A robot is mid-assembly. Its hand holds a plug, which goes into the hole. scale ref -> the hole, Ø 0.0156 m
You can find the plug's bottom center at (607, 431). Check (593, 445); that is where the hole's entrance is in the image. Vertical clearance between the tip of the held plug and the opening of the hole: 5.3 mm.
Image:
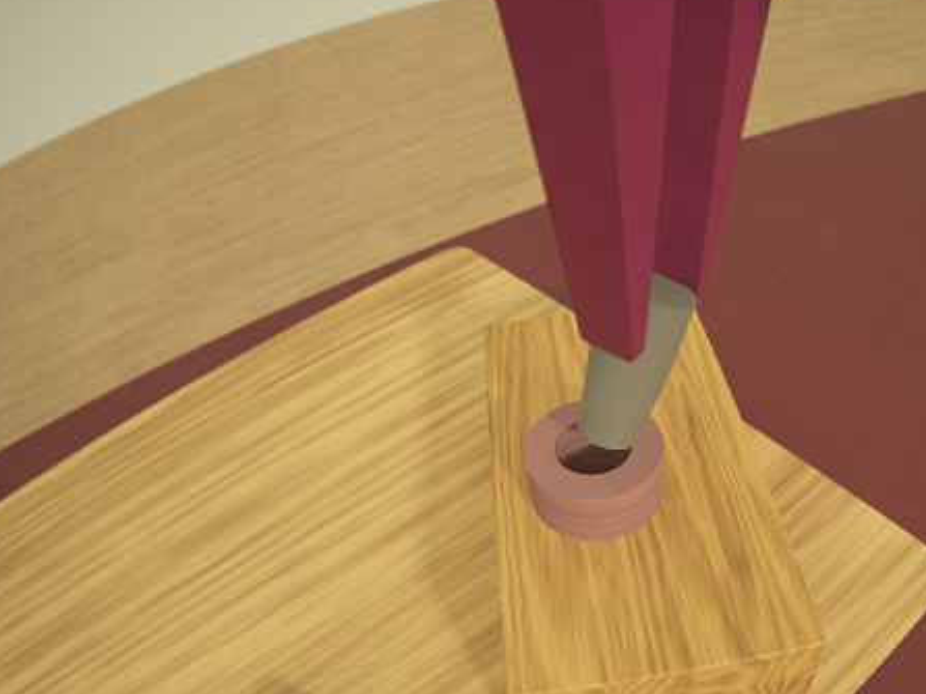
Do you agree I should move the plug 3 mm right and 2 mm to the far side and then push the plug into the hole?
Not yet. That move goes the wrong way. Tilt the plug's top 19° left and 11° to the near side, pivoting on its bottom. Move the plug 3 mm left and 2 mm to the far side. Then guide it straight in.
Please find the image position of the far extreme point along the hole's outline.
(591, 418)
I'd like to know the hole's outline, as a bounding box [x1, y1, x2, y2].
[554, 418, 632, 474]
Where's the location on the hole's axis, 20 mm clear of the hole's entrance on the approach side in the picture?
(585, 367)
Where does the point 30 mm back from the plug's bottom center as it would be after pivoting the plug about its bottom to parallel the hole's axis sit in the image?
(596, 301)
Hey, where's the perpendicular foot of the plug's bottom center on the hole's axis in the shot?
(591, 426)
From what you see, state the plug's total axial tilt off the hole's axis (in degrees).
22°
